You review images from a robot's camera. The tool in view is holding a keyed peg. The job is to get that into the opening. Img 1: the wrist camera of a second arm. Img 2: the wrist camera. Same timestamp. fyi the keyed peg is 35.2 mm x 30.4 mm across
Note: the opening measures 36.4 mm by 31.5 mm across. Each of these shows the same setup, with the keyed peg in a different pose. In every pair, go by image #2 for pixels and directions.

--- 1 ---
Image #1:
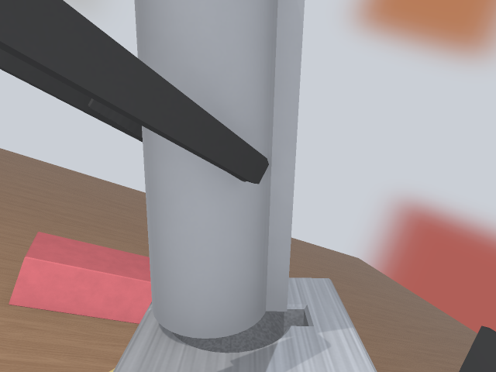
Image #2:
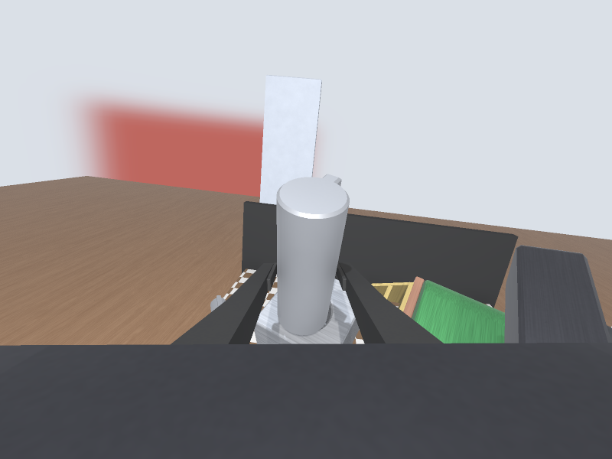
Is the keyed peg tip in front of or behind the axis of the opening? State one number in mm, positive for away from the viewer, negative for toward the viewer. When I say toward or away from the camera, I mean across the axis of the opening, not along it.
-4.8
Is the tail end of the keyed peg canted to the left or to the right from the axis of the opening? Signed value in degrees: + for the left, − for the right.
-4
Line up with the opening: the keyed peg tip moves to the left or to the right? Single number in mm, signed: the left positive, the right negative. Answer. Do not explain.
-2.4
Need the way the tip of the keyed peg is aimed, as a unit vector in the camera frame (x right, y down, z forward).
[-0.06, 0.76, 0.64]

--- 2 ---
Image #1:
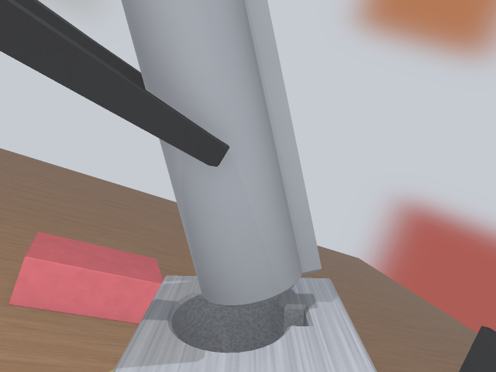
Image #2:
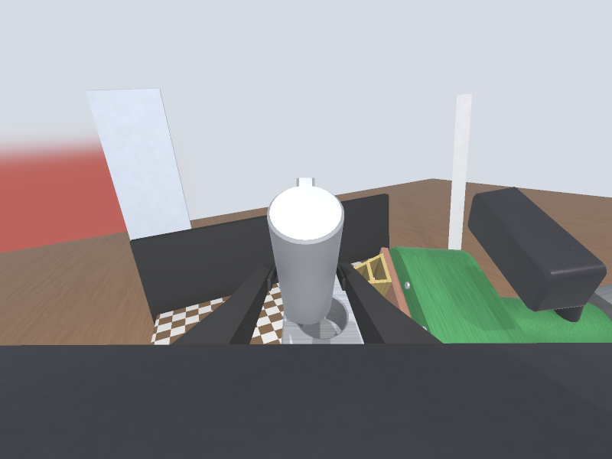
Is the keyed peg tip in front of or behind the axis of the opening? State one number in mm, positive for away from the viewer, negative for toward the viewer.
5.5
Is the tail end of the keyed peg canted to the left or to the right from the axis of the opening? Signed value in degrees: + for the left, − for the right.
0
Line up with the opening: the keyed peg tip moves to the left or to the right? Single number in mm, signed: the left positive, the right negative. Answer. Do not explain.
-9.4
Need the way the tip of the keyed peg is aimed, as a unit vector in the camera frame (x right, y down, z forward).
[0.01, 0.61, 0.79]

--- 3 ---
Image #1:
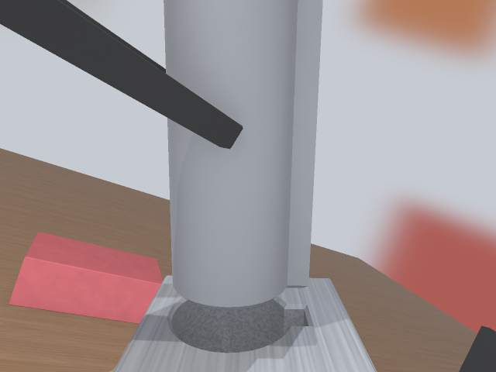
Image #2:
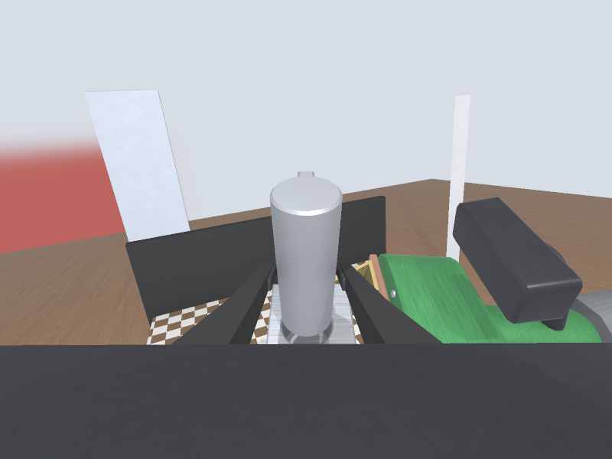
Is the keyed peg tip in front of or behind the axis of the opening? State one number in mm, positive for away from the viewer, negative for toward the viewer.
0.0
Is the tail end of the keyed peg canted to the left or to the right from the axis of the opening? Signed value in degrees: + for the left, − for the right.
0
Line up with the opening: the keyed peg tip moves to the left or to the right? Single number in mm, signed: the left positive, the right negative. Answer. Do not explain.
0.0
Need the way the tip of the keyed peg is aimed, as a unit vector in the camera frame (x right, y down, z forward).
[0.00, 0.78, 0.62]

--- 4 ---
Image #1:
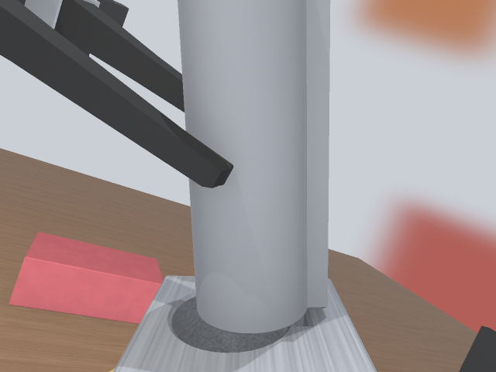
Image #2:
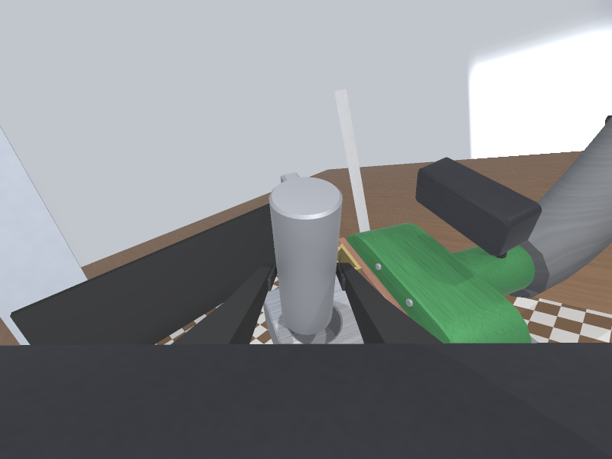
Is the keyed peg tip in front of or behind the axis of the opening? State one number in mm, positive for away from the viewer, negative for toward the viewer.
4.4
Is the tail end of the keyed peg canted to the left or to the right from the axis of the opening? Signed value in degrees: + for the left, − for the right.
0
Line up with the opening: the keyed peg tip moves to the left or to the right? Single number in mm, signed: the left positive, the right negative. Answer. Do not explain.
-4.6
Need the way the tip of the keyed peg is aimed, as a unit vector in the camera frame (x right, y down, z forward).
[0.01, 0.76, 0.65]

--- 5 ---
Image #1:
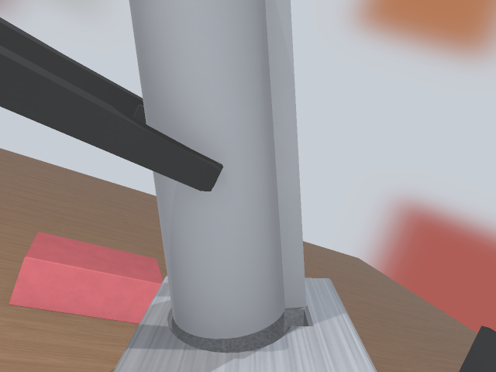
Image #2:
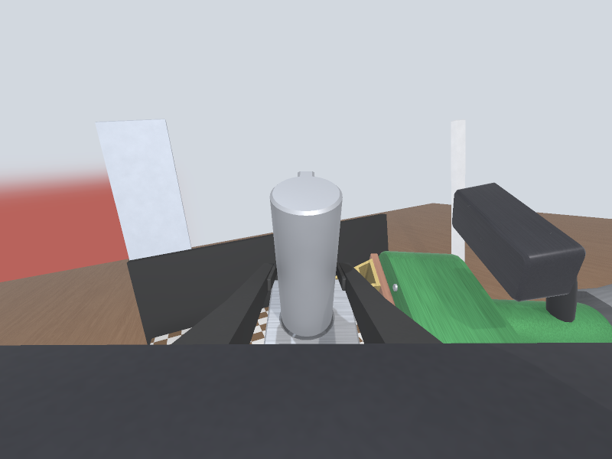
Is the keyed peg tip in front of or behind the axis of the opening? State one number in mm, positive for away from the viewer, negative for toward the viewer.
-0.1
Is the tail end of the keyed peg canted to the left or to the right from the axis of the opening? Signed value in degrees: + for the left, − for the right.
-1
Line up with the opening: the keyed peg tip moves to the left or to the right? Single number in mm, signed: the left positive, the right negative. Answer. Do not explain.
-0.1
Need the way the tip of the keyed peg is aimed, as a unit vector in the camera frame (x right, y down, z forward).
[0.00, 0.78, 0.62]

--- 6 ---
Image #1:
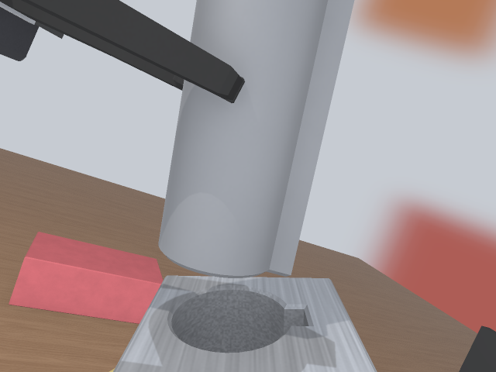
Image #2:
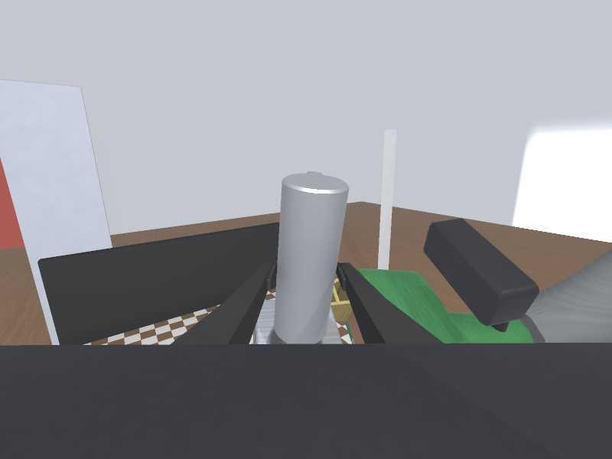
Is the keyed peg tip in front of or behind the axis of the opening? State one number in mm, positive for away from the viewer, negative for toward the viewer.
-3.7
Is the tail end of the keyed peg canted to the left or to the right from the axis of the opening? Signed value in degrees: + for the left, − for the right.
5
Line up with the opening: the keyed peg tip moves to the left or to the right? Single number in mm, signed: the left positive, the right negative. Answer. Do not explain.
1.0
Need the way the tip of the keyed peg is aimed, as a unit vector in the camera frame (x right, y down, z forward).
[-0.09, 0.91, 0.41]
